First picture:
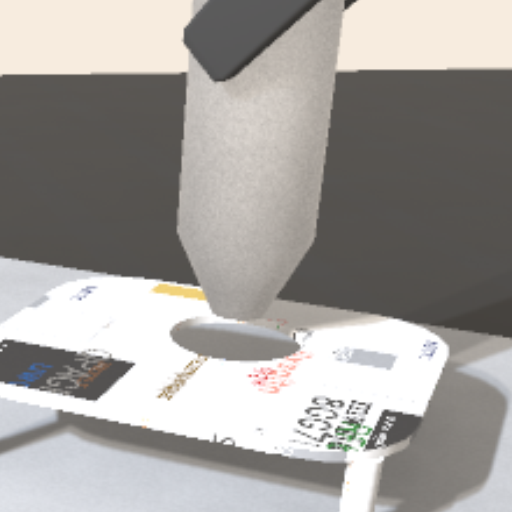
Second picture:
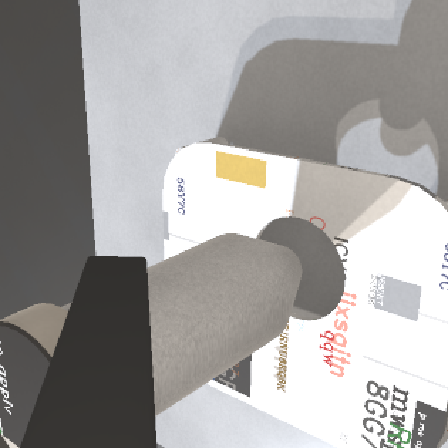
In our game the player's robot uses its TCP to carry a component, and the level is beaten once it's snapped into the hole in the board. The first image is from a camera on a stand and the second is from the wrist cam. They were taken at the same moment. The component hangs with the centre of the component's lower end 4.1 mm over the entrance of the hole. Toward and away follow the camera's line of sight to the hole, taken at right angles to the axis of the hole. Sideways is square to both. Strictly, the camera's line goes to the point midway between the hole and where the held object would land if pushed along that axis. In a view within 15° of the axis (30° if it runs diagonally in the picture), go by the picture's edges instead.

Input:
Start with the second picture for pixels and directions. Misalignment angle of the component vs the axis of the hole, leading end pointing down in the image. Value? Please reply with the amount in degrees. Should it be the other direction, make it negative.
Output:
-1
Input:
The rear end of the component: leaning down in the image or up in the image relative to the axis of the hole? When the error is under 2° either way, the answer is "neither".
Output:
neither
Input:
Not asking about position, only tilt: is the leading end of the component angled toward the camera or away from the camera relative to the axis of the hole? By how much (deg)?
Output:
toward, 1°
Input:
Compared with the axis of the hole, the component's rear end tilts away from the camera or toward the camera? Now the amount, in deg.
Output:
away, 1°
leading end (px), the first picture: x=237, y=311
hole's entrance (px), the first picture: x=236, y=336
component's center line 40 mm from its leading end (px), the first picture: x=260, y=75
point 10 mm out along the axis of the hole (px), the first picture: x=241, y=282
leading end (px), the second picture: x=283, y=266
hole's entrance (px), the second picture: x=296, y=269
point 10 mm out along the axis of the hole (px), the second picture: x=268, y=284
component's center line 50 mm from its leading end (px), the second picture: x=108, y=362
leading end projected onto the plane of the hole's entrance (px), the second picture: x=294, y=260
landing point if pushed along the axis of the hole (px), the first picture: x=235, y=333
